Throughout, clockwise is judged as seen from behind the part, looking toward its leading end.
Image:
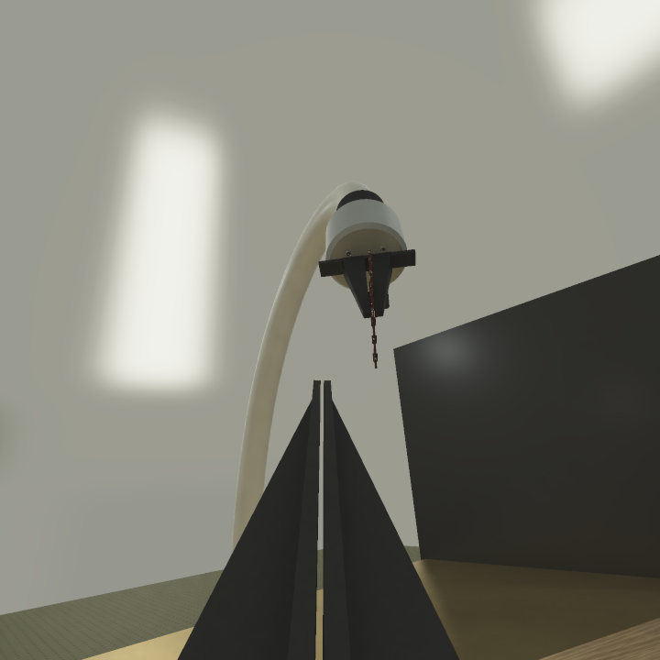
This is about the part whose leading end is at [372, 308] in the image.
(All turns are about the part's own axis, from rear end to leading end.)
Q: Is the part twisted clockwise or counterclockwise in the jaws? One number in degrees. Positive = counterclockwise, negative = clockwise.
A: 3
